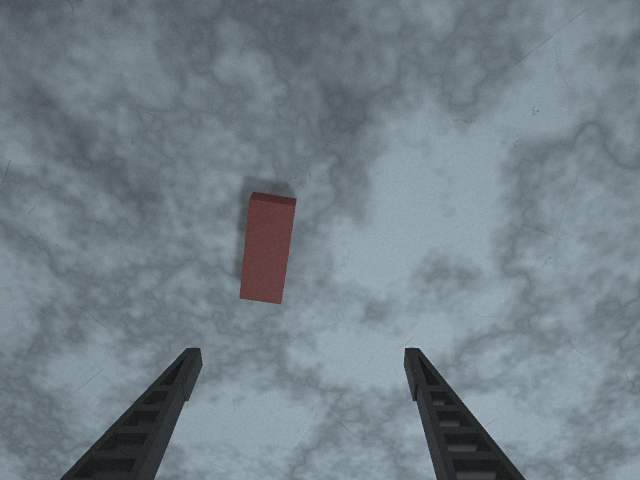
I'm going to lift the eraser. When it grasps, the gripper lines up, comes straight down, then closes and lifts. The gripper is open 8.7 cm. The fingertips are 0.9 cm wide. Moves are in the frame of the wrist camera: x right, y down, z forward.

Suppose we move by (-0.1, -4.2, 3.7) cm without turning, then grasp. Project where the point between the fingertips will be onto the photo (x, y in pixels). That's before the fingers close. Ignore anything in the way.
(304, 255)

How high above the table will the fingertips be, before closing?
0.9 cm

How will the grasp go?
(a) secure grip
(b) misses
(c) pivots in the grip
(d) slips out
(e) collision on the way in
a

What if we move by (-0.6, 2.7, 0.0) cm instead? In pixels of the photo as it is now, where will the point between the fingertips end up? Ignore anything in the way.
(289, 420)

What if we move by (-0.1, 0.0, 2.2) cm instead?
(301, 343)
